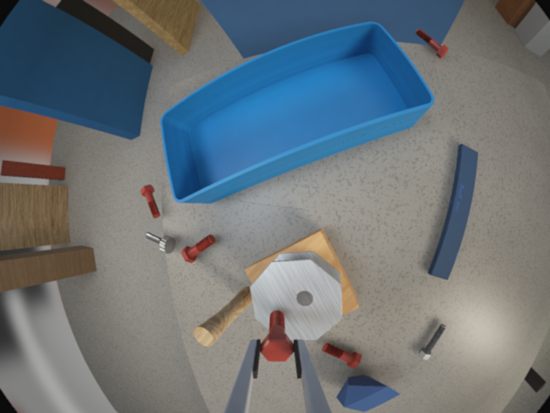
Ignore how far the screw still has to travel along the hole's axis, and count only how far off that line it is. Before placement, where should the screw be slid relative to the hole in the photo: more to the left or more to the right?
It should be slid more to the right.
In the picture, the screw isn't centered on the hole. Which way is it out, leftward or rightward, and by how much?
Leftward, 11.9 mm
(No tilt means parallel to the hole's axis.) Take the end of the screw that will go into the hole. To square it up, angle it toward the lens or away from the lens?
Toward the lens
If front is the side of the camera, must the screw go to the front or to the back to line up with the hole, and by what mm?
To the front, 18.9 mm.
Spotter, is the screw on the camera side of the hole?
No
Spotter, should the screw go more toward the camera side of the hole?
Yes
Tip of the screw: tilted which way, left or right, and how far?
14° to the left
